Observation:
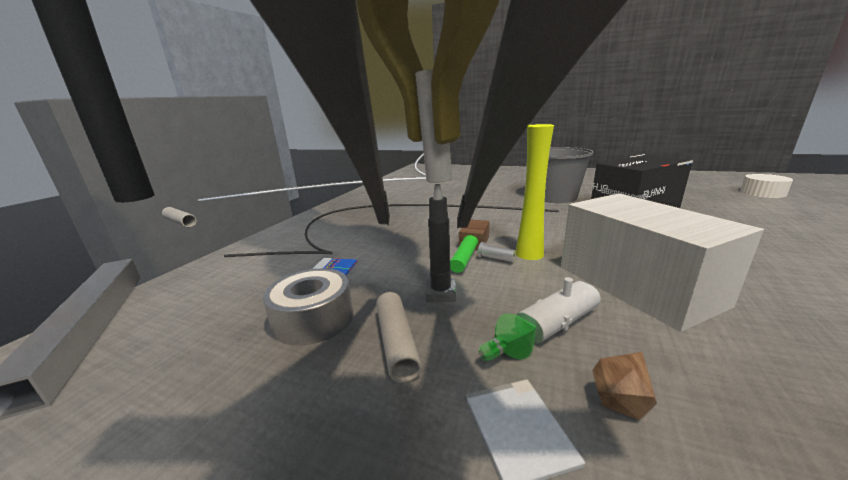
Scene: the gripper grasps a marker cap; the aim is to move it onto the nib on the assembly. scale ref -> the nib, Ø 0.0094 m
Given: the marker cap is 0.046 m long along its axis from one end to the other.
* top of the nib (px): (437, 184)
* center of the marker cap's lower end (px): (439, 180)
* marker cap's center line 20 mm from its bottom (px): (435, 136)
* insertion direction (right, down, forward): [0.05, 0.92, 0.40]
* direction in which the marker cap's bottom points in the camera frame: [0.10, 0.93, 0.34]
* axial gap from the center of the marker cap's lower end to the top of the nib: 1.6 mm
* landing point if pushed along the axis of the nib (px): (439, 183)
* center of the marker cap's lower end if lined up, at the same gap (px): (437, 181)
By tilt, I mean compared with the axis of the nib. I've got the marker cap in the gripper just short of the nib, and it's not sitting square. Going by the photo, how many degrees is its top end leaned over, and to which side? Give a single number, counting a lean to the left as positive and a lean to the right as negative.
3.2°
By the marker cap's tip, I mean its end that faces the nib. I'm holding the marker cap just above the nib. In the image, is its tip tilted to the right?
Yes
